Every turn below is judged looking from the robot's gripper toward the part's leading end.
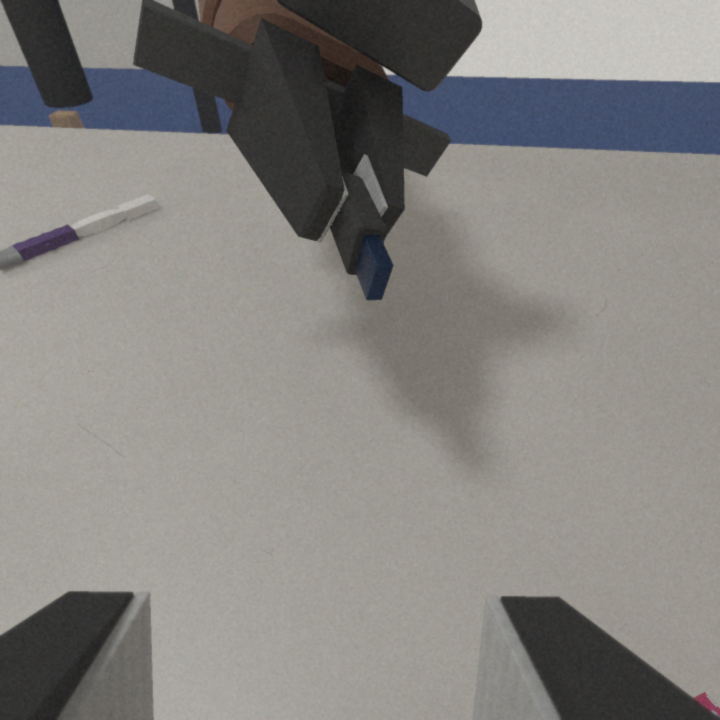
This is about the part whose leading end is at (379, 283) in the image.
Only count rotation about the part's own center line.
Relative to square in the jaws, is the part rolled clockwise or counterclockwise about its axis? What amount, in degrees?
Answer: clockwise, 15°
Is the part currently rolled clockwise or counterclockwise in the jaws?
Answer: clockwise
